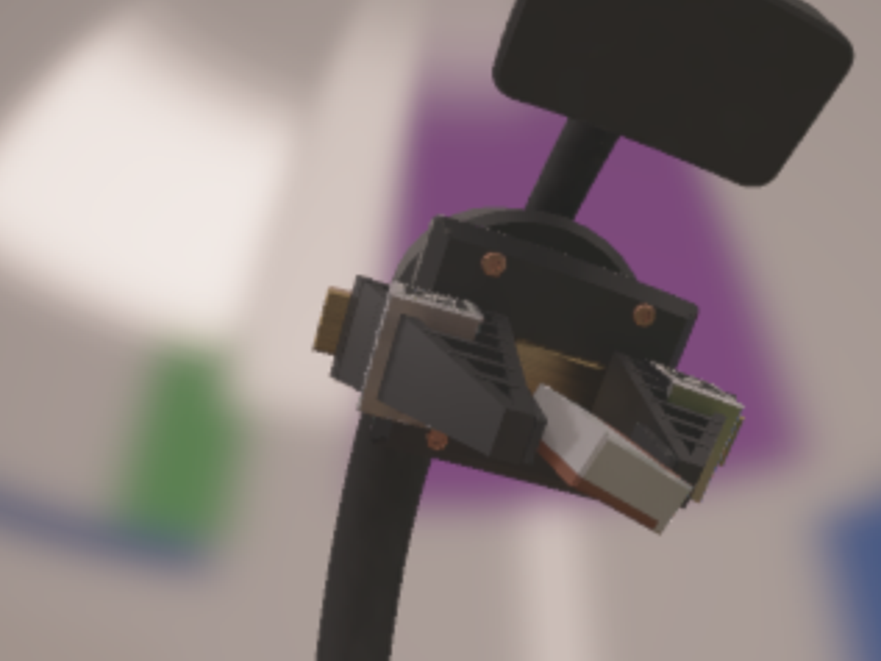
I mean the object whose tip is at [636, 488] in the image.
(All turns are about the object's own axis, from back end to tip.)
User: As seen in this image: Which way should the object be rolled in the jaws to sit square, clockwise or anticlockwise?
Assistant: anticlockwise
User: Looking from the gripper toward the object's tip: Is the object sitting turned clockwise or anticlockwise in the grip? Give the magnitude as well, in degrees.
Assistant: anticlockwise, 15°
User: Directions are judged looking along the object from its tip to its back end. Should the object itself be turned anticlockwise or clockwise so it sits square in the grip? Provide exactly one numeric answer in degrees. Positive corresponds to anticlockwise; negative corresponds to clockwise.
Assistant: 15
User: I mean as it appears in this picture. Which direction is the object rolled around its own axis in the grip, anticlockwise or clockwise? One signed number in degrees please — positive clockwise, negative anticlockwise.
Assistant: 15
